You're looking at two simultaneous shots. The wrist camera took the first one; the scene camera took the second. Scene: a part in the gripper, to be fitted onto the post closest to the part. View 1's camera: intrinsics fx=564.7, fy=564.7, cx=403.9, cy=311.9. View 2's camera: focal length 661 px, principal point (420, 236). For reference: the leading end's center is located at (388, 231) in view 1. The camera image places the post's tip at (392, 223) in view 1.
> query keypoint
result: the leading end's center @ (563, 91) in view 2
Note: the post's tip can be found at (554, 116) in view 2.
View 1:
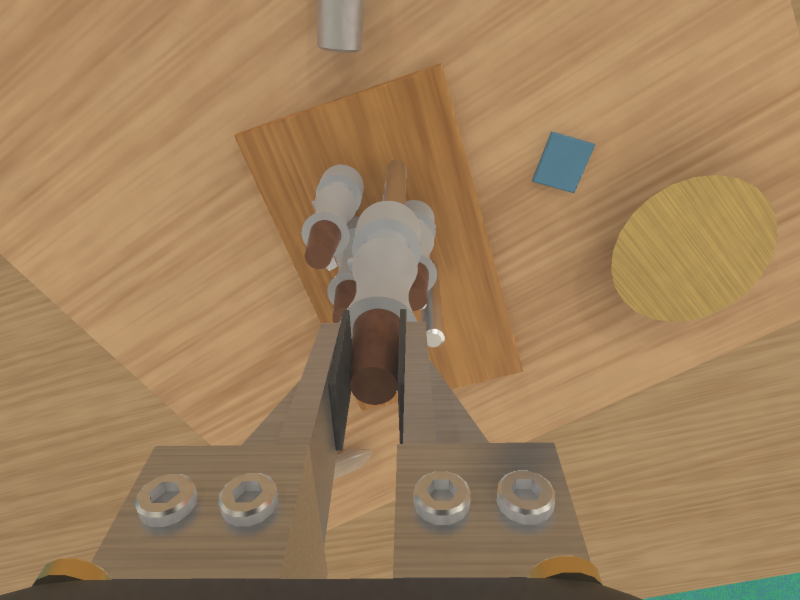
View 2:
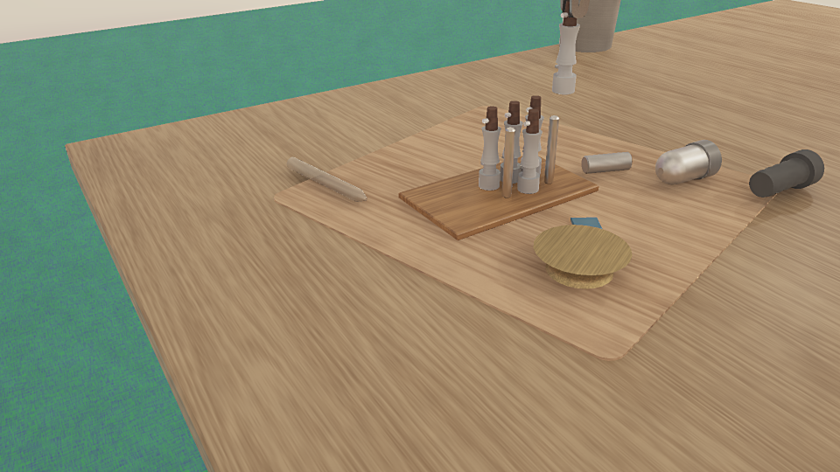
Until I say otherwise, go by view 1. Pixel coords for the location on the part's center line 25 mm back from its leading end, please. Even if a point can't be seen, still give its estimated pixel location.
(384, 273)

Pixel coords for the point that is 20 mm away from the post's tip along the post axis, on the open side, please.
(390, 250)

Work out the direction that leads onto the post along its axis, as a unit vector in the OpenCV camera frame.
[0.01, -0.51, 0.86]

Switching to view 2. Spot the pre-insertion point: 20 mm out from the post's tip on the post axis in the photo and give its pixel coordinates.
(556, 91)

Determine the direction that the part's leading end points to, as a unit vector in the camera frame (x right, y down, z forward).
[0.02, 0.86, 0.51]

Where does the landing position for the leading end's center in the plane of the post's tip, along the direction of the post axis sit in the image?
(560, 115)

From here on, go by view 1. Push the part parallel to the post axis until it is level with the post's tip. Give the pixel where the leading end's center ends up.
(390, 205)

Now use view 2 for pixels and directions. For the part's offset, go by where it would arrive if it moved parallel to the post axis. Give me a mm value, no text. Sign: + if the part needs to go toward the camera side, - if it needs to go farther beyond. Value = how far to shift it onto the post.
3

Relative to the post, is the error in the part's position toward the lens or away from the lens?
Away from the lens

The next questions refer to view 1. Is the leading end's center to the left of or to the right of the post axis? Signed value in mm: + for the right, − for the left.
-1
